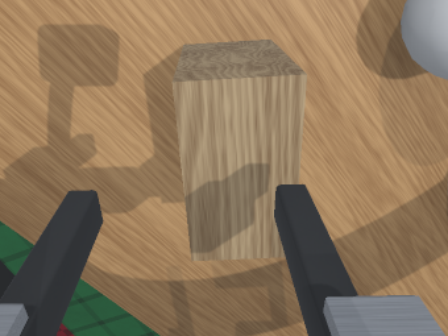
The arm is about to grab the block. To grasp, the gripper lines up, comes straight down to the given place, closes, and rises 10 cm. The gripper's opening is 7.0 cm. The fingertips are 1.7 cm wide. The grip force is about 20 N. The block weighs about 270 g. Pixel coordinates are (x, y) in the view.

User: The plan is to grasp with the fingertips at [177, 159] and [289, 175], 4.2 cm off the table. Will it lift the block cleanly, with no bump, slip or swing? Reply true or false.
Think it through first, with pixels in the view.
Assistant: Way in: clear.
The fingers overlap it by 3.5 cm from their tips.
Width at the pads: 6.0 cm
Once gripped, the pads press on it about 10° from head-on.
Weight: about 270 g
Center of mass: [234, 142], 1.6 cm horizontally from the middle of where it's gripped
The pads can hold that.
Answer: true
